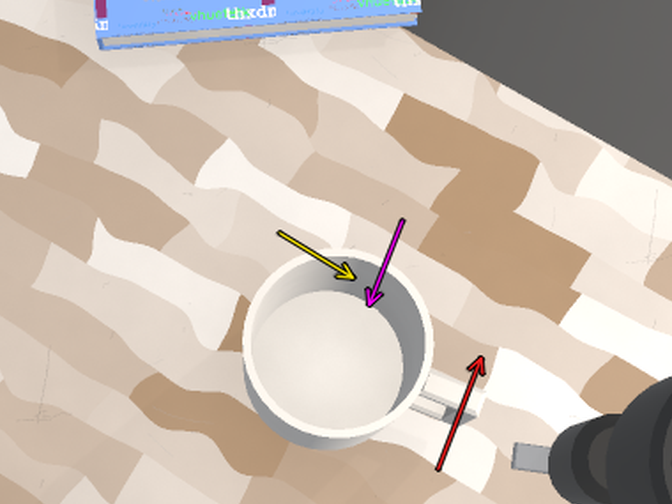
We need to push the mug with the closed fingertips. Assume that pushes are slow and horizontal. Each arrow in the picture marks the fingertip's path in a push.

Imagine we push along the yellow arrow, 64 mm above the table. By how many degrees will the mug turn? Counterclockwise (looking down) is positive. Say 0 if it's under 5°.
-19
